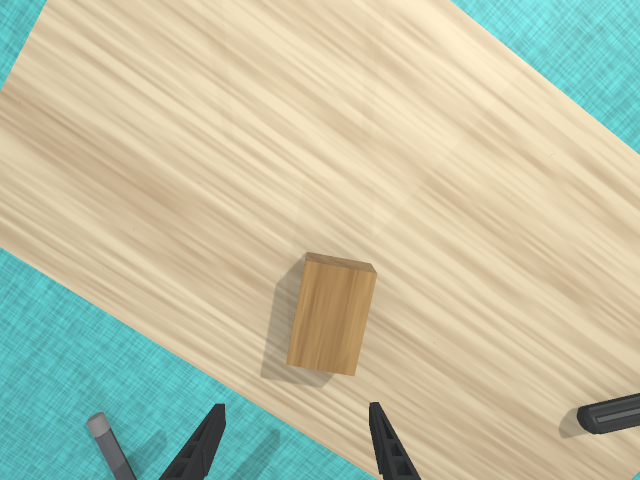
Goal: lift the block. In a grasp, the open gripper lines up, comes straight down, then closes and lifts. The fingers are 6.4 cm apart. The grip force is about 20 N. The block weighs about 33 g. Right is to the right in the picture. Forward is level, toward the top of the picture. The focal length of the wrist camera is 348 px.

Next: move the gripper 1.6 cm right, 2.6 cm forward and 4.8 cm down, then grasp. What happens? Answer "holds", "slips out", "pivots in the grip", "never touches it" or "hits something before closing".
holds

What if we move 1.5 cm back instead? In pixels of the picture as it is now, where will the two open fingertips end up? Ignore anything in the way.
(227, 444) and (368, 442)

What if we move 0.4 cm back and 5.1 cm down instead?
(248, 363) and (356, 362)

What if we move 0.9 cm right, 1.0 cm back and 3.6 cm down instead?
(259, 387) and (375, 386)
